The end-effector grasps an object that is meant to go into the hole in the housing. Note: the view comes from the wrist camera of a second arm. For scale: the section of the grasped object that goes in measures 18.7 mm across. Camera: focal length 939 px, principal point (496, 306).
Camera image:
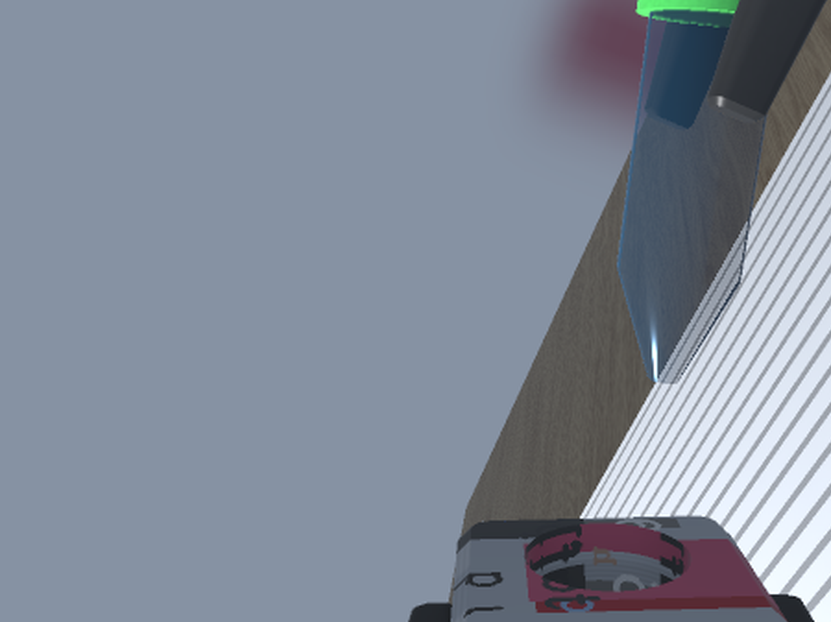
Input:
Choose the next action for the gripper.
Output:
Swing the object's tail end 7° left and 3° away from the camera, pivoting on its tip. Move the object 7.4 mm left and 40.7 mm towards the camera. Then push it straight in.
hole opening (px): (606, 554)
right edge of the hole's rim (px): (691, 557)
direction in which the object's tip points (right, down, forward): [-0.10, 0.97, 0.21]
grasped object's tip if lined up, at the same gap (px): (606, 458)
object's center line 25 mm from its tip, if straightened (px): (663, 218)
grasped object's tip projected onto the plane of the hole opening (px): (662, 451)
